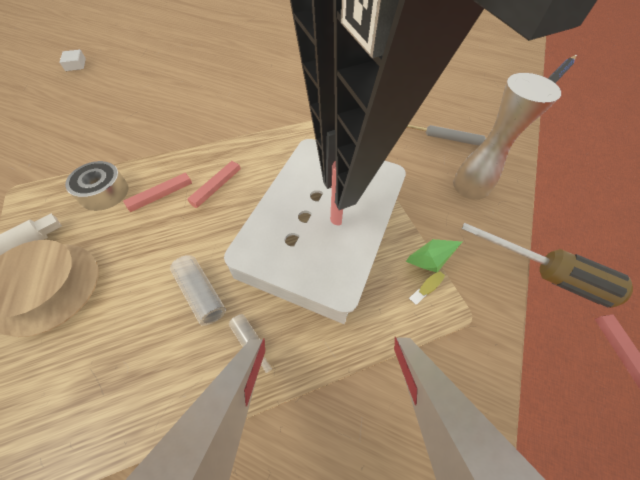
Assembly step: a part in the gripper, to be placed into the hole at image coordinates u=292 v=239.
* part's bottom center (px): (337, 219)
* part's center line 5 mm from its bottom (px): (338, 214)
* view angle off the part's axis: 33°
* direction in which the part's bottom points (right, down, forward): [0.00, 0.49, 0.87]
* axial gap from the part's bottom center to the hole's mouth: 5 mm
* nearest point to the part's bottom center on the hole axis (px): (292, 235)
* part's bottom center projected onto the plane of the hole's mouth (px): (337, 223)
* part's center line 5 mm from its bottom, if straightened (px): (338, 214)
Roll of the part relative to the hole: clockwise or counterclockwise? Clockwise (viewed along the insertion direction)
counterclockwise
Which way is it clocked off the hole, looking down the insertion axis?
Counterclockwise
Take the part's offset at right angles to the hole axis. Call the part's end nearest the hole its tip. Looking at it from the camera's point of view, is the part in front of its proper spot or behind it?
behind
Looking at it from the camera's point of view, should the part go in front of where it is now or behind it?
front
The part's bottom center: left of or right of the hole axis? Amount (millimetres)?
right, 28 mm
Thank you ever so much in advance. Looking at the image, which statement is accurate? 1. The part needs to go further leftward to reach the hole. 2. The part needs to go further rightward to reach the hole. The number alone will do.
1
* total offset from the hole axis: 31 mm
